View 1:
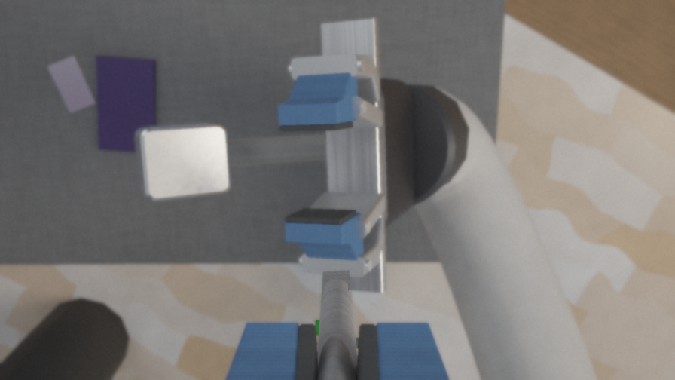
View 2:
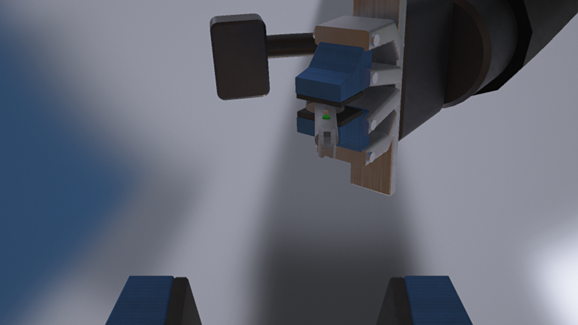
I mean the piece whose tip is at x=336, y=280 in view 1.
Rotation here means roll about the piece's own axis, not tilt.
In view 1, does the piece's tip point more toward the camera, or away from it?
away
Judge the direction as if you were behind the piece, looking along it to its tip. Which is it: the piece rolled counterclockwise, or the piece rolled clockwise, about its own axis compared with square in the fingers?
counterclockwise
